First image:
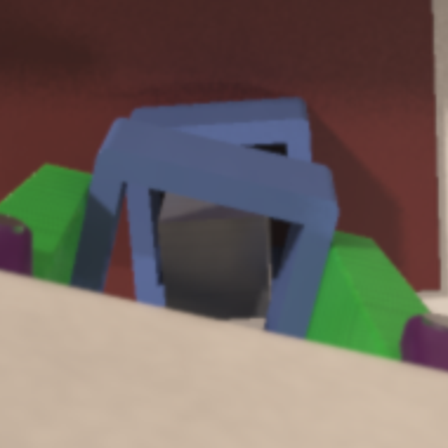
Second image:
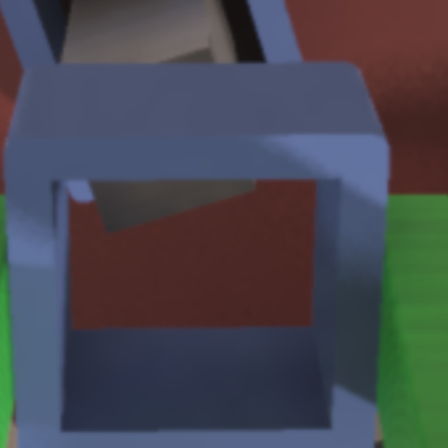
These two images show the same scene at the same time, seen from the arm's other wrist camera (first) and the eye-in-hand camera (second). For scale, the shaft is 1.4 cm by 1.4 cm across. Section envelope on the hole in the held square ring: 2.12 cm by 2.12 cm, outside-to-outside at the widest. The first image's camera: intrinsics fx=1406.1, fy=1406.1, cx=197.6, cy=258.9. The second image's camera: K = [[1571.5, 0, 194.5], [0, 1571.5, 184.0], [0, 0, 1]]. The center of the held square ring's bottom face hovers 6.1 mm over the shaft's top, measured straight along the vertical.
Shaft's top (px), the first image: [215, 270]
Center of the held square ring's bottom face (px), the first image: [199, 246]
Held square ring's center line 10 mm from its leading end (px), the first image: [195, 269]
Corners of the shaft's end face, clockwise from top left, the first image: [157, 223], [264, 216], [271, 317], [166, 323]
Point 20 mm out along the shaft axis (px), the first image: [209, 321]
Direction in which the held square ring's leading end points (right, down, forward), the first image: [0.04, -0.29, 0.95]
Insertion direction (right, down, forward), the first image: [0.04, -0.29, 0.95]
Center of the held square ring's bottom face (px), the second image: [192, 217]
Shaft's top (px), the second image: [156, 142]
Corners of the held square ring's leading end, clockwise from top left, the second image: [22, 63], [361, 61], [348, 360], [34, 363]
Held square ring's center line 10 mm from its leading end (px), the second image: [194, 267]
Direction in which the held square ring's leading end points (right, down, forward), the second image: [-0.02, -0.38, 0.93]
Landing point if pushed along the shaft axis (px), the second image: [190, 190]
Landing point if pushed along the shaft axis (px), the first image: [201, 232]
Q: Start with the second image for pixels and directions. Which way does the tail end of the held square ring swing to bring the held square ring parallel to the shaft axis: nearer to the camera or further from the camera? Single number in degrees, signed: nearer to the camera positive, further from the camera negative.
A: 0
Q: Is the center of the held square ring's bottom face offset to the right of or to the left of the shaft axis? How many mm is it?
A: 2.9 mm right
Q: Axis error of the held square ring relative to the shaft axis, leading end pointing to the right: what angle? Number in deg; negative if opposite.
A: 0
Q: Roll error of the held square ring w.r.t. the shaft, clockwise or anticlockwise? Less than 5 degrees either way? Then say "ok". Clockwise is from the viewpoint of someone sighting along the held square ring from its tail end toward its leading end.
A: Clockwise
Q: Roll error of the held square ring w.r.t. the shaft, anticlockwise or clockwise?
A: Clockwise
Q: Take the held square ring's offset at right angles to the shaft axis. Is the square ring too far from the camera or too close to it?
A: Too far from the camera, by 4.7 mm.
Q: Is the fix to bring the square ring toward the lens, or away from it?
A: Toward the lens, 4.7 mm.
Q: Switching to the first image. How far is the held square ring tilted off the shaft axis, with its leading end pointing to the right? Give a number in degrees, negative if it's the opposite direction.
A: 0
